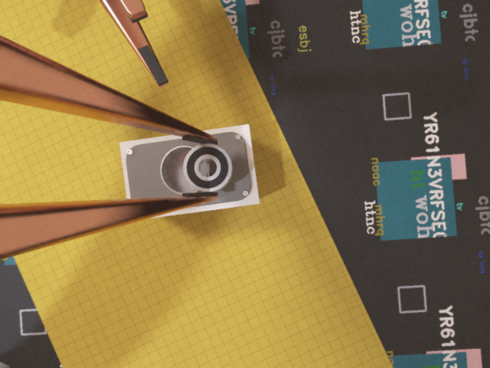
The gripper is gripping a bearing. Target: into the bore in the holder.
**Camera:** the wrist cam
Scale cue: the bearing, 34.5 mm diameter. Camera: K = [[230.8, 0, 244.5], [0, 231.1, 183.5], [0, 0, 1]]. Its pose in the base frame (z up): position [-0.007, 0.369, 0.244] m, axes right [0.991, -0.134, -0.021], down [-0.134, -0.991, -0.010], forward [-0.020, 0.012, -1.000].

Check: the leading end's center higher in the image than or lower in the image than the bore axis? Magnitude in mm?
0 mm
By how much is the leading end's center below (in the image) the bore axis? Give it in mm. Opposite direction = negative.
0
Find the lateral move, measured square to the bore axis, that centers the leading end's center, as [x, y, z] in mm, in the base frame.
[-19.7, 2.3, 0.0]
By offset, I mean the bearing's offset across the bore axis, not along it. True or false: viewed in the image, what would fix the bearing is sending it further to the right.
False
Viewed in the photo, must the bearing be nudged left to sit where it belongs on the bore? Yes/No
Yes
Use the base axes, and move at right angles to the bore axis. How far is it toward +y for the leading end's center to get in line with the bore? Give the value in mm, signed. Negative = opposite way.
+2
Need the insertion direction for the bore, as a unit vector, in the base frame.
[0.00, 0.00, -1.00]
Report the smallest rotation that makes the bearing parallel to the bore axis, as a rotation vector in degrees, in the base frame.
[2, -2, 0]
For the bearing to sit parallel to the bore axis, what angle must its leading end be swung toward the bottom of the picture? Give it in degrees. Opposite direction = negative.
-2
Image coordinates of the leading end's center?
[209, 169]
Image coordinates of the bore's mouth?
[184, 170]
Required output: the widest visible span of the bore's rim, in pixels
46 px
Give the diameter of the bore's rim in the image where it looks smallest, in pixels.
45 px
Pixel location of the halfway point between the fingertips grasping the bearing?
[214, 168]
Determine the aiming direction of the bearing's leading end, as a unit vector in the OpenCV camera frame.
[-0.01, 0.04, 1.00]
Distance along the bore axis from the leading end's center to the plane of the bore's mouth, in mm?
Unclear from this far: roughly 0 to 18 mm. A closer look would help.
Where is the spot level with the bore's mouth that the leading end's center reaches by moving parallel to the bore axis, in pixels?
[210, 169]
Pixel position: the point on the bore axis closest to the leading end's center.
[183, 169]
